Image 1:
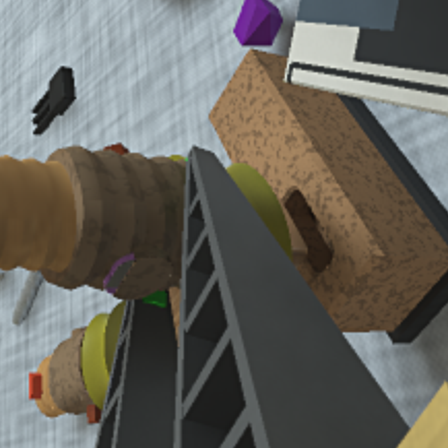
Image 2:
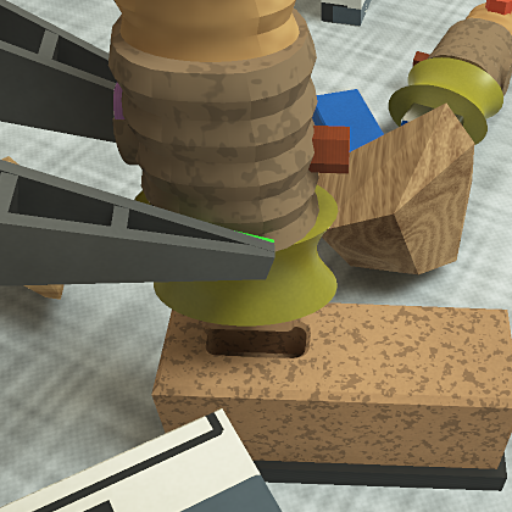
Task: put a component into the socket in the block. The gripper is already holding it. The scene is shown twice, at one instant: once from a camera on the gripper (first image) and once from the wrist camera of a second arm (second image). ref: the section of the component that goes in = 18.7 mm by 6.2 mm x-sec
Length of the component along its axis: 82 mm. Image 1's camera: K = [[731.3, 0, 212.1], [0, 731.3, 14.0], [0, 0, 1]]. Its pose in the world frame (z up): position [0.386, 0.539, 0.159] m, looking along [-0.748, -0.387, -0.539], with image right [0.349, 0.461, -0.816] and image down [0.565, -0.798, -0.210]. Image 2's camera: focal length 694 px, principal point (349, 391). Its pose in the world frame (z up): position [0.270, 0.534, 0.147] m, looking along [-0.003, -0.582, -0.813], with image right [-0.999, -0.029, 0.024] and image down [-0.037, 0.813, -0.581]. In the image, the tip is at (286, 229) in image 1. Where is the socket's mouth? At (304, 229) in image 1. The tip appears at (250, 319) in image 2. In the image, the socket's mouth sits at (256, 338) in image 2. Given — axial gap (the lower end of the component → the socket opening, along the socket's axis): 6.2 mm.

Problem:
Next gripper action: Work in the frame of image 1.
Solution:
It's lined up and straight, so push it straight in.
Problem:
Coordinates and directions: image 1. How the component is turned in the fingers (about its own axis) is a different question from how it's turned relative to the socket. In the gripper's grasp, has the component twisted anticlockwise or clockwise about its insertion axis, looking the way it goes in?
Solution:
Clockwise
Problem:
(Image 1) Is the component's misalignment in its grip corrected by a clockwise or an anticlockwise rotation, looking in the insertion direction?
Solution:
Anticlockwise
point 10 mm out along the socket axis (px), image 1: (272, 227)
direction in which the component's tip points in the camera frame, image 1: [0.81, 0.21, 0.54]
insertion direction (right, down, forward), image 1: [0.82, 0.21, 0.54]
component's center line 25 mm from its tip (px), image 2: (237, 225)
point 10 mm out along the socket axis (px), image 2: (251, 306)
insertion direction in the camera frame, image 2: [-0.02, 0.58, 0.81]
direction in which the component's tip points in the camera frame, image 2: [-0.02, 0.58, 0.81]
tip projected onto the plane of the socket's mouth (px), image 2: (253, 338)
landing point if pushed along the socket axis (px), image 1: (306, 230)
